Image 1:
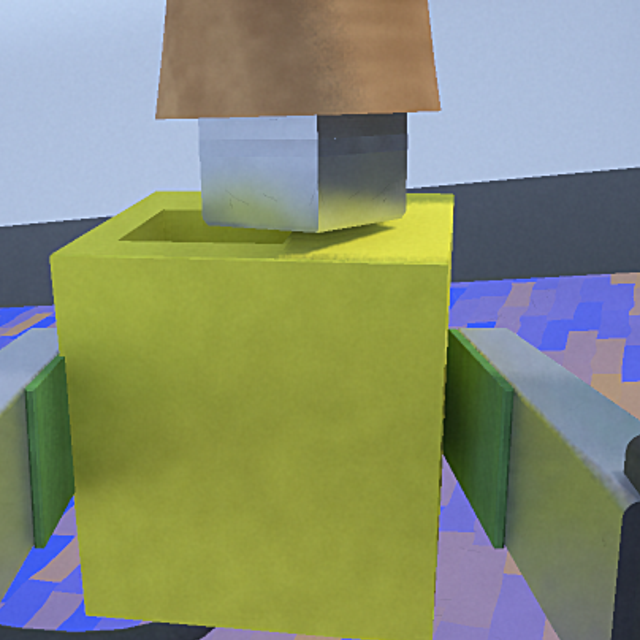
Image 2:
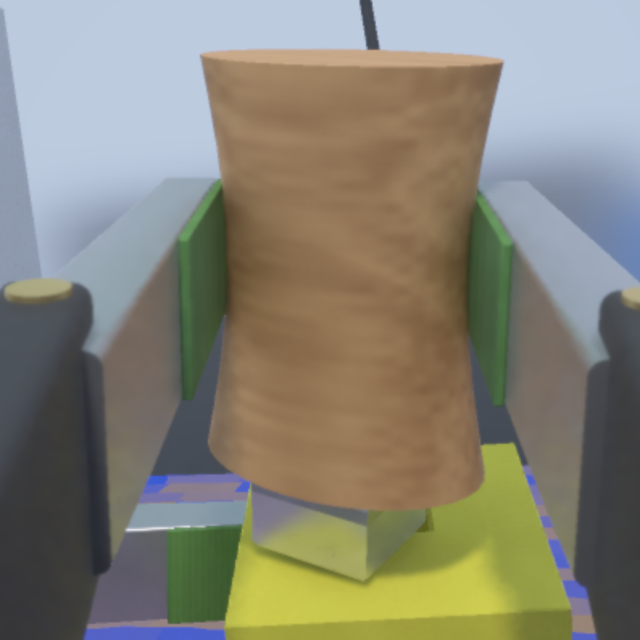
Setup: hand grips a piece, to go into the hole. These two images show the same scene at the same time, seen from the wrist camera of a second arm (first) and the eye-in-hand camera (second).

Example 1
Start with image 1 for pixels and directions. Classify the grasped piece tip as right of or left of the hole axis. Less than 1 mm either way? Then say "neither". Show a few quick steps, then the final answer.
Tip at (305, 221), hole at (217, 225)
Gap along the axis ≈ 1.2 mm
Pushed straight in, it lands at (305, 231)
Its miss has a component of 87.3 px right
Scale that way ≈ 8.48 px/mm
Offset = 87.3 / 8.48 = 10.3 mm
Answer: Right
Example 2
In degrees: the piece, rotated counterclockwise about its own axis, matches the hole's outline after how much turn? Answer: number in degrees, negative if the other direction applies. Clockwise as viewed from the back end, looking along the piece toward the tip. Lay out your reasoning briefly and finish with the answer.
Across its tip, its midline runs from (253, 218) to (361, 225)
Matched to the hole, that would run from (238, 222) to (374, 221)
So it's rolled about 30° clockwise
Answer: 30
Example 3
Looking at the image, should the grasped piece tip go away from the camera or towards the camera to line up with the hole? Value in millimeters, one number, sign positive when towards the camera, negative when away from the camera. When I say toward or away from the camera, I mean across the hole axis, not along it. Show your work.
Image 1: tip at (305, 221), hole at (217, 225)
Image 2: tip at (340, 535), hole at (361, 499)
Let g be the gap along the axis, d the offset away from image 1's camera, and s the offset to the right in image 1
s ≈ 10.3 mm
In image 1 it looks 0.1 mm out along the axis: 0.98 g + 0.2 d - 0.01 s = 0.1
In image 2 it looks -3.2 mm across the axis (right is positive): 0.99 d + 0.17 s = -3.2
Solving: g = 1.2 mm, d = -5.0 mm
Answer: -5.0
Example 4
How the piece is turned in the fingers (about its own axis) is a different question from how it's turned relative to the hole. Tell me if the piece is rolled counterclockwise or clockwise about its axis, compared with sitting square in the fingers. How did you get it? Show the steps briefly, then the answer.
Across its tip, its midline runs from (253, 218) to (361, 225)
Square in the fingers, that would run from (238, 222) to (374, 221)
So it's rolled about 30° clockwise
Answer: Clockwise
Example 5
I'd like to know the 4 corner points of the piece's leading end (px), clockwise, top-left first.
(207, 225), (294, 212), (401, 218), (317, 232)
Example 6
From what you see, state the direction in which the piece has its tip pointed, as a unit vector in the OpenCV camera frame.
[0.03, 0.96, 0.27]
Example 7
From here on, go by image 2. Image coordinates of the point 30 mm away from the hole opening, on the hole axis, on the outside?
(345, 300)
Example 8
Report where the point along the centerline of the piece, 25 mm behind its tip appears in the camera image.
(342, 356)
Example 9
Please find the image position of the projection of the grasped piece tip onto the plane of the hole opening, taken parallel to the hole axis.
(341, 543)
